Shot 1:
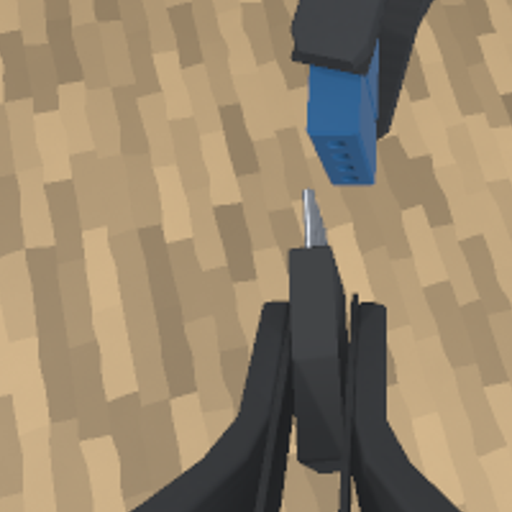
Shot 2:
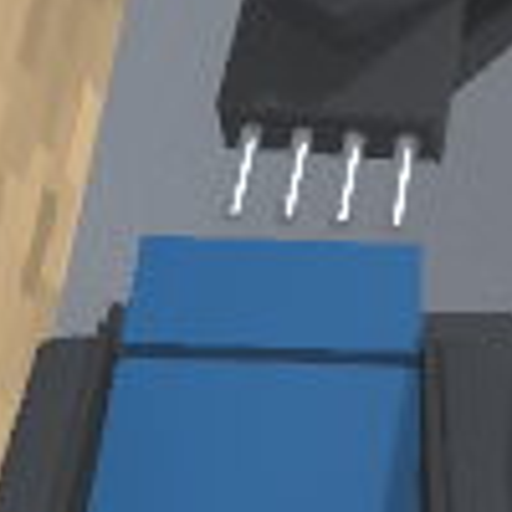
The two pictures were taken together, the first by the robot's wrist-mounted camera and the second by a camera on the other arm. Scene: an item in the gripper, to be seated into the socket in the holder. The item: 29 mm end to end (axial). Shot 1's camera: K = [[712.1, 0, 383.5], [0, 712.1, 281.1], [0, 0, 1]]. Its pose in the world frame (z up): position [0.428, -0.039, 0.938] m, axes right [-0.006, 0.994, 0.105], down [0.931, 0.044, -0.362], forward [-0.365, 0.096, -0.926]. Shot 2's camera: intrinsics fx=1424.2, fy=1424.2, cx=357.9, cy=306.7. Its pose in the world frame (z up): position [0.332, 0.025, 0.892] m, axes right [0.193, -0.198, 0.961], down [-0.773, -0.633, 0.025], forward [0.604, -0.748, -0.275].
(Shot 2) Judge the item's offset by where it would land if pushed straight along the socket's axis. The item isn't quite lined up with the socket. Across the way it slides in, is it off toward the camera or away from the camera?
away

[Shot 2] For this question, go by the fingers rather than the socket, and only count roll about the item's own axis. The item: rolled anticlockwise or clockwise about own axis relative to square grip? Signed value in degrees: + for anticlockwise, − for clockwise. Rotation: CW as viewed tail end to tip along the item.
4

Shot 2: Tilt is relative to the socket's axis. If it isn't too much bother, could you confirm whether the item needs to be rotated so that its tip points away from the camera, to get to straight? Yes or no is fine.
No

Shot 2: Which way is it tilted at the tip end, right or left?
left

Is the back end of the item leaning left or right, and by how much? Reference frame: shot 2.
Right, 5°
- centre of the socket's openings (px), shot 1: (343, 162)
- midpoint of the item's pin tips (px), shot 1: (315, 211)
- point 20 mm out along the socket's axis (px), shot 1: (337, 328)
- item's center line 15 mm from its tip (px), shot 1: (322, 336)
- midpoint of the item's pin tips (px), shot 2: (311, 223)
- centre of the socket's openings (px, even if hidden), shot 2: (284, 268)
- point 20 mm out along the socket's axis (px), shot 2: (307, 48)
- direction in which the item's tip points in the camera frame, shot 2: [-0.14, 0.83, -0.54]
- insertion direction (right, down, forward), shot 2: [-0.05, 0.77, -0.64]
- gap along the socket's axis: 6.4 mm
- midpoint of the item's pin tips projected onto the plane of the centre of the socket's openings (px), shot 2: (304, 301)
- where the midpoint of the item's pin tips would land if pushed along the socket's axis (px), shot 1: (317, 159)
